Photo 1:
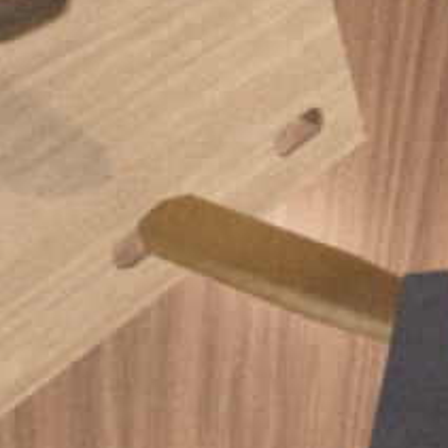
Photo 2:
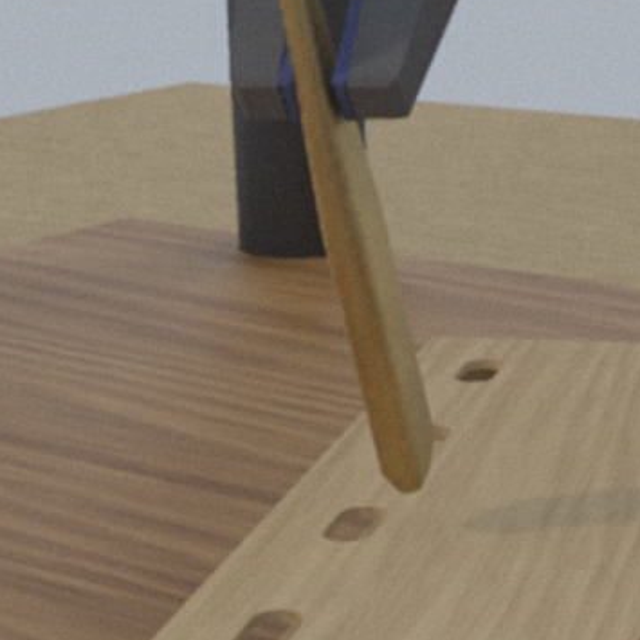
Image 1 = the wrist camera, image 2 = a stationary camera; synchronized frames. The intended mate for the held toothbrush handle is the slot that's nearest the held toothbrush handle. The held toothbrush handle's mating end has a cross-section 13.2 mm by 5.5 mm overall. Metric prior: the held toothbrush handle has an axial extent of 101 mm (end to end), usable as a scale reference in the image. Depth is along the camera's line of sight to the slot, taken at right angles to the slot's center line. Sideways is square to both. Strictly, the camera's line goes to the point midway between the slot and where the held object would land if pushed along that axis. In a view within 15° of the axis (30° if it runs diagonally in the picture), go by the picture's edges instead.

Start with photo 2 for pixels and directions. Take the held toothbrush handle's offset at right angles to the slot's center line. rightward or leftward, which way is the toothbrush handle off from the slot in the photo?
rightward
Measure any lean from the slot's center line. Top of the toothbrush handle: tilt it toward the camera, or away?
Away
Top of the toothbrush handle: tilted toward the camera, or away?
Toward
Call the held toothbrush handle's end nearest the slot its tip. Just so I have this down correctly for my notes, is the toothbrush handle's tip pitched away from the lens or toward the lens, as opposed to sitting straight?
Away
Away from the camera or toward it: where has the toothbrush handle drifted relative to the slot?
Toward it
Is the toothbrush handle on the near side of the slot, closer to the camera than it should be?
Yes
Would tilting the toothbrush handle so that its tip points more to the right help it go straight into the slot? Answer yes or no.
no
